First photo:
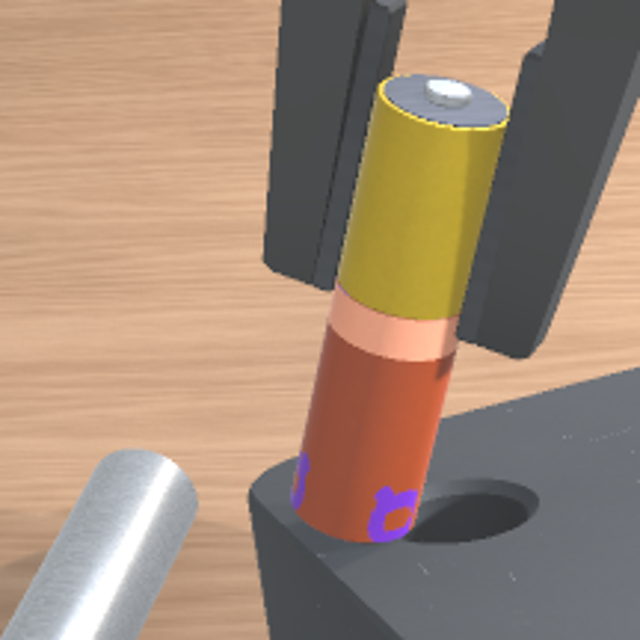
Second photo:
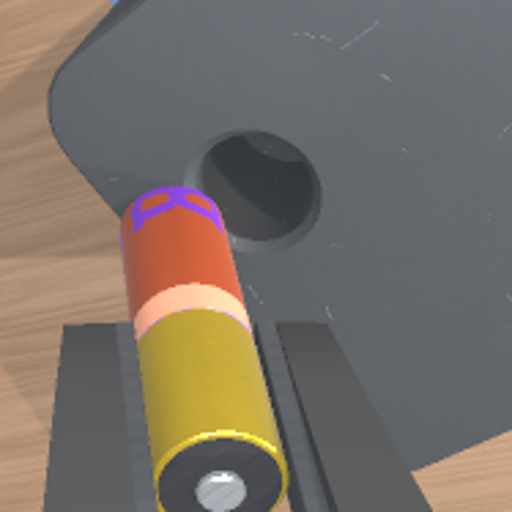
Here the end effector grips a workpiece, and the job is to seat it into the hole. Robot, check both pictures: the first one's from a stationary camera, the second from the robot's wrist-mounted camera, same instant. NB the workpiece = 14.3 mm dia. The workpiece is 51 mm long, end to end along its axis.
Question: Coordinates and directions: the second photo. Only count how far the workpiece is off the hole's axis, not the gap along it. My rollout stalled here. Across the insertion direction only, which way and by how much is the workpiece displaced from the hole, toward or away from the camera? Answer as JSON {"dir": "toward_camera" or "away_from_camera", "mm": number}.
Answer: {"dir": "away_from_camera", "mm": 9}
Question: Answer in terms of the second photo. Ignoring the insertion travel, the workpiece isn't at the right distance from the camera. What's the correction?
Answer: Bring it closer to the camera.
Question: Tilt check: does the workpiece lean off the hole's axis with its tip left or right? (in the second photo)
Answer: Left
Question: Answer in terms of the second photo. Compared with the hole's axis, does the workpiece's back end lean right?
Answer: Yes
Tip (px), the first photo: (352, 509)
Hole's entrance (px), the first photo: (457, 510)
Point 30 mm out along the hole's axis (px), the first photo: (426, 257)
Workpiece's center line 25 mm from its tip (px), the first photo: (396, 315)
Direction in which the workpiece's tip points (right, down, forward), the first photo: [-0.17, 0.85, 0.50]
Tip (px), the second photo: (170, 229)
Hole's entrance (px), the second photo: (251, 193)
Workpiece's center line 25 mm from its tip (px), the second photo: (192, 340)
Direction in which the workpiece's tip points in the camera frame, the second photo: [-0.01, -0.52, 0.85]
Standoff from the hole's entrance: 2 mm
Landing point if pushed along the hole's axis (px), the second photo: (175, 221)
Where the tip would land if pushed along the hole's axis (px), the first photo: (354, 529)
